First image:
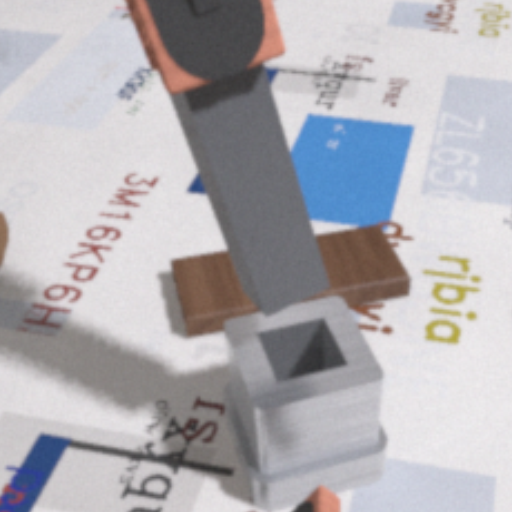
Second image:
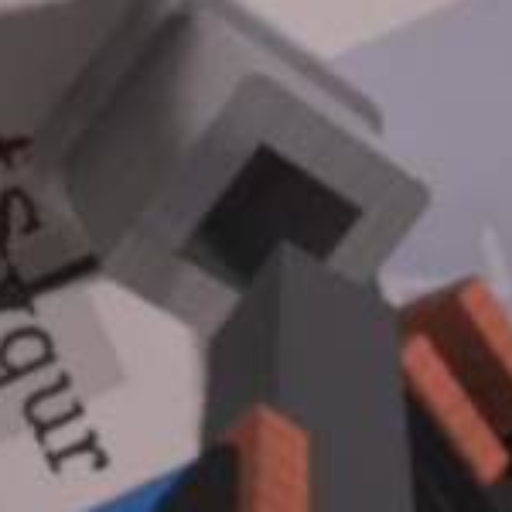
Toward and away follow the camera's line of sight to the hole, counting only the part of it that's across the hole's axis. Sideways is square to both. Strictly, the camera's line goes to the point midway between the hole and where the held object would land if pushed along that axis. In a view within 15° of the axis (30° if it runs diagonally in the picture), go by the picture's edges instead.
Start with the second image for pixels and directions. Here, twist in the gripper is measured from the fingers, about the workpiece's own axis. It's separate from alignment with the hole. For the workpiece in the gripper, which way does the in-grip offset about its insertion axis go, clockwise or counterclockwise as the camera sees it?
counterclockwise
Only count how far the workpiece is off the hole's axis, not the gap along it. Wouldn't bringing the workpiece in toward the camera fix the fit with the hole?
Yes
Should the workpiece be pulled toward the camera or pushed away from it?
pulled
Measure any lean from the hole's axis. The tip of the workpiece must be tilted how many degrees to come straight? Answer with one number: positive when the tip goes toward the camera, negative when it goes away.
+10°
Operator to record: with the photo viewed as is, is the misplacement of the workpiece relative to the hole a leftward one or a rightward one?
Leftward
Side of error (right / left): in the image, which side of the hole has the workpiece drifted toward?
Left
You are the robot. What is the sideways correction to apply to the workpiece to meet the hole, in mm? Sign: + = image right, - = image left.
+2 mm
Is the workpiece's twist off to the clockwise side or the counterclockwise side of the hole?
counterclockwise
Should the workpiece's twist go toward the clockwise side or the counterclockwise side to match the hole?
clockwise
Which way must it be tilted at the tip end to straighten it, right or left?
left
